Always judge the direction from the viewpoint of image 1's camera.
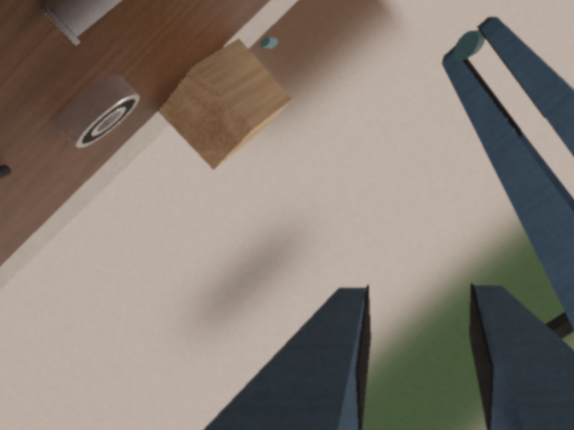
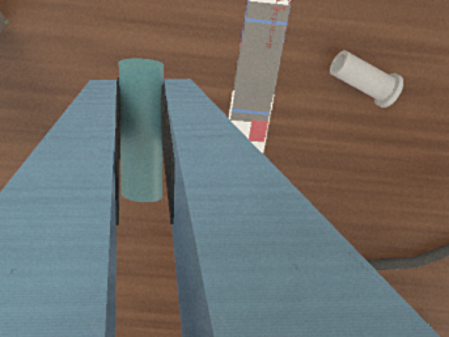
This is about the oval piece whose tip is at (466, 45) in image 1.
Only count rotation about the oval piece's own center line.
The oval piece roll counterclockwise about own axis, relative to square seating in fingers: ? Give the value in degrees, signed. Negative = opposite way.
+14.4

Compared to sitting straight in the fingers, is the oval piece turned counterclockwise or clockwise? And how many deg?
Counterclockwise, 14.4 deg

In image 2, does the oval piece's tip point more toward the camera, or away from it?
Away
